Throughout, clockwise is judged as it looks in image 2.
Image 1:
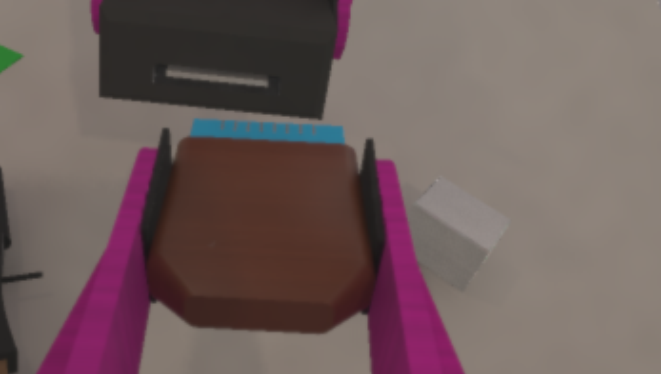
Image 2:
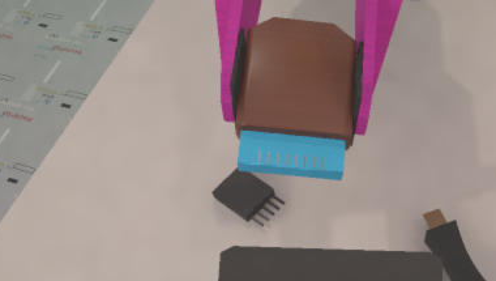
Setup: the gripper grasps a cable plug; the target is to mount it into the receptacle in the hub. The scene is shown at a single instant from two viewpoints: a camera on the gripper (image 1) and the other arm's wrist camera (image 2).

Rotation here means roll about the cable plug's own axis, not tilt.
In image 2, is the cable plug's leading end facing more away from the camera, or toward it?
toward
